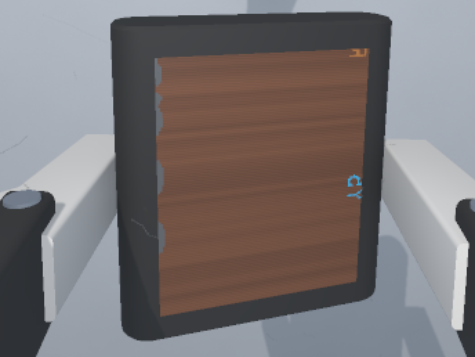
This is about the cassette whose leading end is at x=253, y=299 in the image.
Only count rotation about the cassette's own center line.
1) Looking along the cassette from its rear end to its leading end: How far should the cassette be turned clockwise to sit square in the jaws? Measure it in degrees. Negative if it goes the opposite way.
17
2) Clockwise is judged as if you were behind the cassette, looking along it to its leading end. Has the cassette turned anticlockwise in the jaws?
yes
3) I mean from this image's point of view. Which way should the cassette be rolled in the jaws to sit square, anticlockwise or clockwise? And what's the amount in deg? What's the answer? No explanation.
17 degrees clockwise
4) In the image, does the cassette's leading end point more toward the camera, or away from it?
away
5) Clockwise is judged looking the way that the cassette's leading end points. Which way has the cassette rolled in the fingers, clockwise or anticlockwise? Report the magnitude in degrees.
17 degrees anticlockwise
